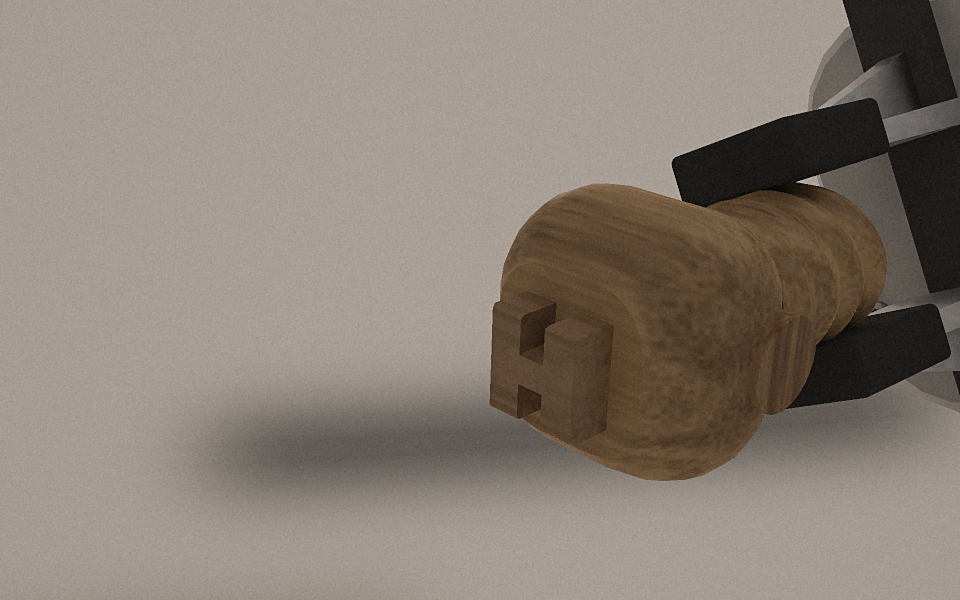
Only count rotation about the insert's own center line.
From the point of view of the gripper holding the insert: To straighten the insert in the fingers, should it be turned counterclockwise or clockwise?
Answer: clockwise

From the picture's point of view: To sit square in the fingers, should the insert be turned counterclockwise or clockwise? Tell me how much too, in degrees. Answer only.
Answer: counterclockwise, 29 degrees

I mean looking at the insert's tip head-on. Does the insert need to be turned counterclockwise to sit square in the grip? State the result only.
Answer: yes

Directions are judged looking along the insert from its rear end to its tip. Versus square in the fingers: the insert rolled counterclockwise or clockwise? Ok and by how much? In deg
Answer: counterclockwise, 29 degrees
